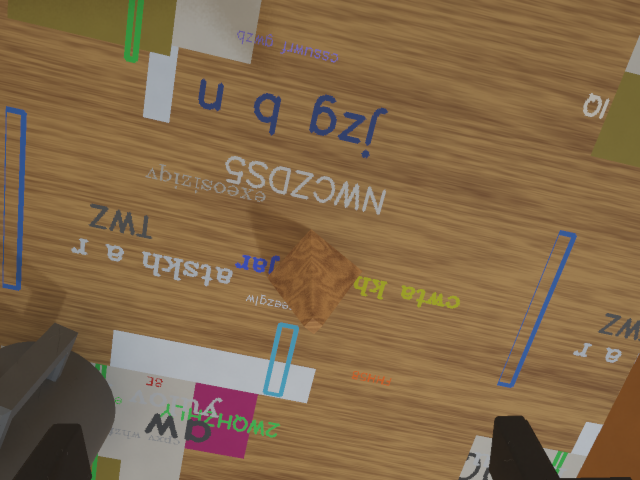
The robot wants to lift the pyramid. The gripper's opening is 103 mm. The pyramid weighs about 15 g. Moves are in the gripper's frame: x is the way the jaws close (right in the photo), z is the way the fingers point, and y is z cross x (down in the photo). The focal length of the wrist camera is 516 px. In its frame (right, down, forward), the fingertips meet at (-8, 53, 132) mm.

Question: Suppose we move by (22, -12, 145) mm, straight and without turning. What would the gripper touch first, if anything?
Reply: The table

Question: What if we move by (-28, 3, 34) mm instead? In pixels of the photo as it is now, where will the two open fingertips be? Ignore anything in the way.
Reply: (47, 381) and (368, 376)
